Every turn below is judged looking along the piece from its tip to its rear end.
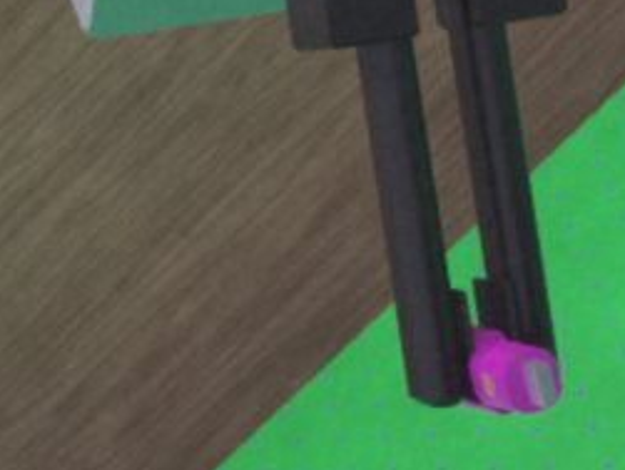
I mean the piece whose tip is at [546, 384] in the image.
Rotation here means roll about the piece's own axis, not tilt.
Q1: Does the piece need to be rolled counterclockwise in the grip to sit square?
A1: No
